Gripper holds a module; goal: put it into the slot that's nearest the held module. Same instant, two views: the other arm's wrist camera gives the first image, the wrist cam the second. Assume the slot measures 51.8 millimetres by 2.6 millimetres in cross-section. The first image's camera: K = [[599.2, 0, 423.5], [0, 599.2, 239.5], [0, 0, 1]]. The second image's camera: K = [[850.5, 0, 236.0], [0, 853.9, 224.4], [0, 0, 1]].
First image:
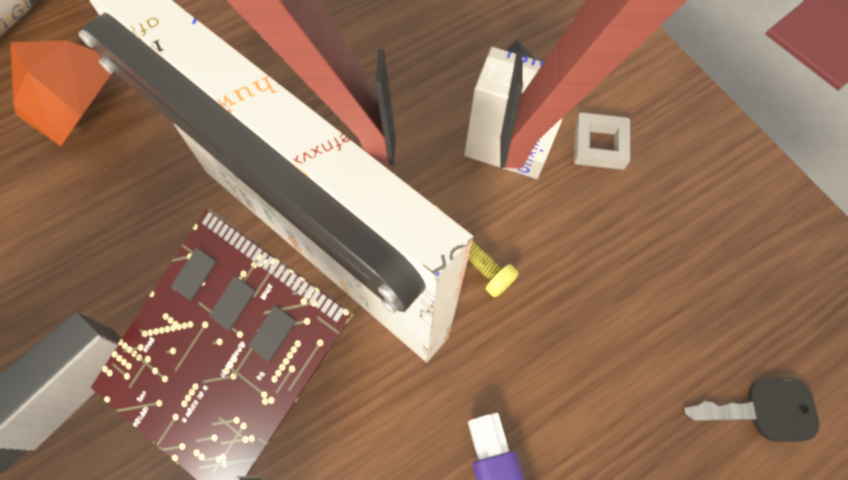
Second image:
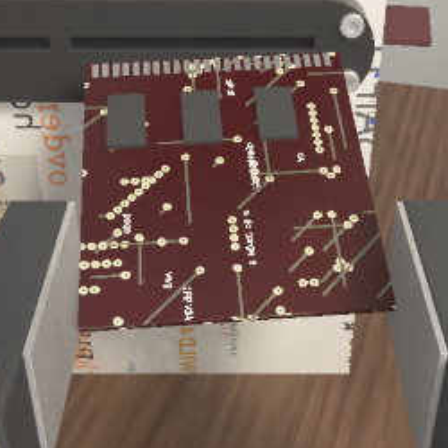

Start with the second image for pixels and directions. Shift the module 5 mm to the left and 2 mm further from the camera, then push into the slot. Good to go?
No. Swing the module's rear end 7° to the left and 19° nearer to the camera, pivoting on its leading end. Then make that move, and slide it straight in.
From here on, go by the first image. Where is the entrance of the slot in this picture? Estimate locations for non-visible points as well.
(298, 218)
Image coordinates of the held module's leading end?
(277, 259)
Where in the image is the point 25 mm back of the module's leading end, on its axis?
(226, 337)
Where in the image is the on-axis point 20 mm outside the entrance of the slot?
(245, 270)
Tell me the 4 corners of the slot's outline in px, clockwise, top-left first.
(233, 162), (367, 275), (368, 278), (235, 166)
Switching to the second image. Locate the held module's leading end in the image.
(213, 60)
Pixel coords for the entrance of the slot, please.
(192, 44)
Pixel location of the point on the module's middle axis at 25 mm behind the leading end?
(222, 155)
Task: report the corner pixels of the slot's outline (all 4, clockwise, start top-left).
(70, 38), (313, 38), (313, 49), (71, 49)
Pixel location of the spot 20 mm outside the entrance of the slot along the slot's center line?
(187, 83)
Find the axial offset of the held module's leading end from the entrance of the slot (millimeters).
12 mm
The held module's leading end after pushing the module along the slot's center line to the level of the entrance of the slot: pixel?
(214, 37)
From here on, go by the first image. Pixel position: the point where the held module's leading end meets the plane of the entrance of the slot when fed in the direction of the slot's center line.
(310, 227)
